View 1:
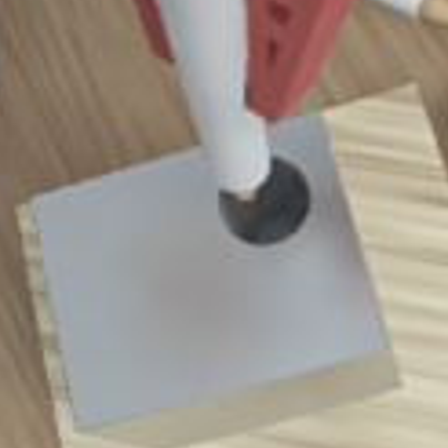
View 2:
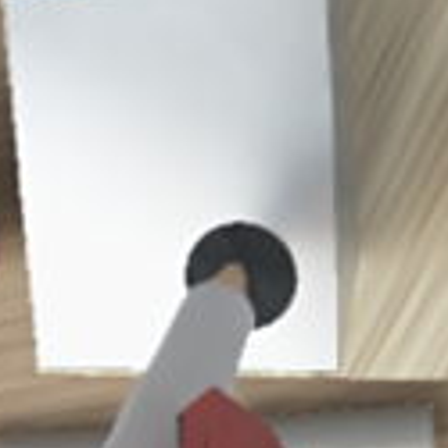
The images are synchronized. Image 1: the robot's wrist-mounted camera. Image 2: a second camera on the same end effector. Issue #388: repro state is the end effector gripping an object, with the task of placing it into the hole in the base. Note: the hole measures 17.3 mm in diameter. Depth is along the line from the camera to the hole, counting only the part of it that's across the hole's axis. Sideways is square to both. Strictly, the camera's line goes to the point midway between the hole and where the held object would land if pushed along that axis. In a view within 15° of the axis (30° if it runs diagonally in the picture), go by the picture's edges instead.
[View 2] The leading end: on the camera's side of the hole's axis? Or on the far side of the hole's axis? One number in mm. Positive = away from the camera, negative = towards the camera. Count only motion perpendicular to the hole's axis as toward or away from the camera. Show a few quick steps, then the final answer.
View 2: leading end at (239, 261), hole at (240, 278)
View 1: leading end at (247, 201), hole at (264, 200)
Let g be the gap along the axis, d the offset away from view 2's camera, and s the offset to the right in view 2
s ≈ -1.3 mm
In view 2 it looks -2.0 mm out along the axis: 0.3 g + 0.95 d + 0.01 s = -2.0
In view 1 it looks 1.4 mm out along the axis: 0.33 g - 0.69 d + 0.65 s = 1.4
Solving: g = 1.5 mm, d = -2.6 mm
Final answer: -2.6
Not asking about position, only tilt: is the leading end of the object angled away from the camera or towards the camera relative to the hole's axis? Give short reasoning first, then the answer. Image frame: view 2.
If it were straight, the object would be seen about 17° from end-on
It's seen about 23° from end-on
Its back end leans 23 - 17 = 6° away from the camera, so its leading end points towards the camera
Final answer: towards
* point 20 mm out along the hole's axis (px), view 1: (244, 166)
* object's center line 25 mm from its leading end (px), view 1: (236, 153)
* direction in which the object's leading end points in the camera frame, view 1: [0.12, 0.36, 0.93]
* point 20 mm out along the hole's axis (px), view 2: (216, 318)
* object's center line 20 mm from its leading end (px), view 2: (216, 316)
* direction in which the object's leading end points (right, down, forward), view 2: [0.25, -0.39, 0.89]
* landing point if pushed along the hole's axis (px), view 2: (240, 259)
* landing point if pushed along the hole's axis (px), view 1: (249, 203)
